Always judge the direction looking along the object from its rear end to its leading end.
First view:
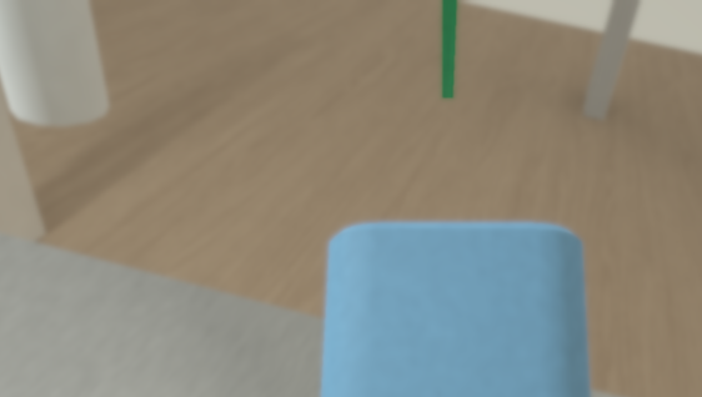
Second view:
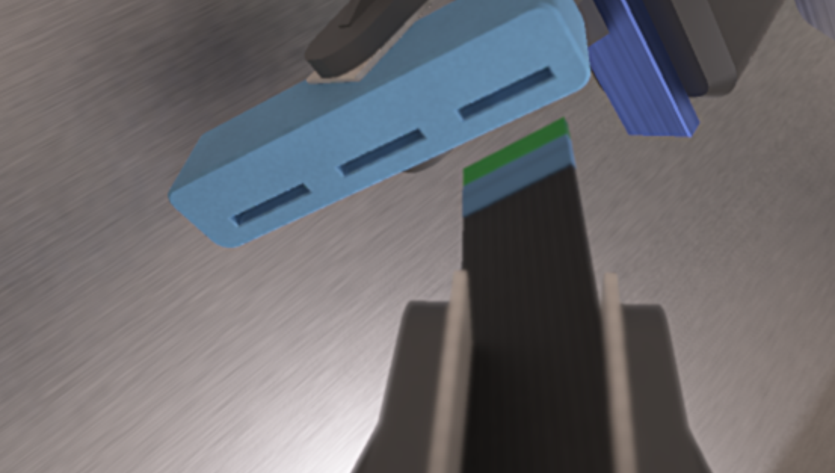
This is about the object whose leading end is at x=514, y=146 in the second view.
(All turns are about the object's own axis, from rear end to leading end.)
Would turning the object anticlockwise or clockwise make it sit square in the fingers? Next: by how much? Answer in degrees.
Clockwise, 30°
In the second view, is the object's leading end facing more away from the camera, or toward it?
Away
